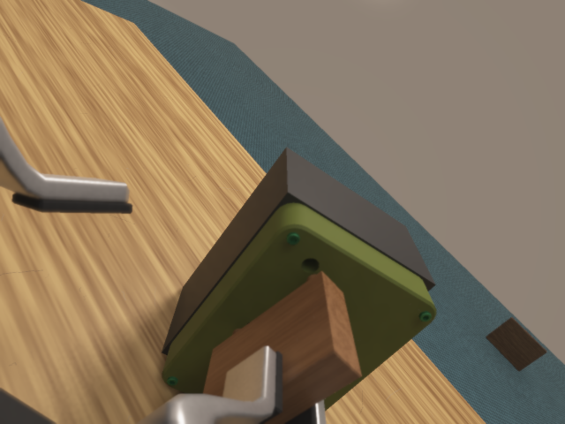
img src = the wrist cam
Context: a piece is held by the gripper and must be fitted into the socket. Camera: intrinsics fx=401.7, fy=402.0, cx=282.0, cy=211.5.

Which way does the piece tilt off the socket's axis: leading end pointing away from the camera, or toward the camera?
away
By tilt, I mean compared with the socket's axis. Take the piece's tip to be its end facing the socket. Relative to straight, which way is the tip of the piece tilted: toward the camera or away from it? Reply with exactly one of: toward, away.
away
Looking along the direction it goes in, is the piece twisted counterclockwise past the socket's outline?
No.
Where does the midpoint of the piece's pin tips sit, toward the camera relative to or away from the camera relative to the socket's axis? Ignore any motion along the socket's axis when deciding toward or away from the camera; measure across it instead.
away
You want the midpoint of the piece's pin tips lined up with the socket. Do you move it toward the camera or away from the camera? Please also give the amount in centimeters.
0.2 cm toward
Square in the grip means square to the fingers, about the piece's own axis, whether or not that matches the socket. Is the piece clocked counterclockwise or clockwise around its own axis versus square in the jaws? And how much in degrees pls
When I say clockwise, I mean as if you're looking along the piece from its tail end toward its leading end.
0 deg
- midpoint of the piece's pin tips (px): (276, 307)
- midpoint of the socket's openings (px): (280, 297)
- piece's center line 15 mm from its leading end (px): (275, 336)
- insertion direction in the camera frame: [0.00, -0.49, 0.87]
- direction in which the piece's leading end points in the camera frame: [0.00, -0.41, 0.91]
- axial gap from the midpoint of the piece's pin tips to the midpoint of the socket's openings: 0.2 cm
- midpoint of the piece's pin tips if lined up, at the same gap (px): (280, 302)
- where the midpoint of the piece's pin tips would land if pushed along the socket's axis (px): (276, 302)
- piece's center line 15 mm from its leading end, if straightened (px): (275, 340)
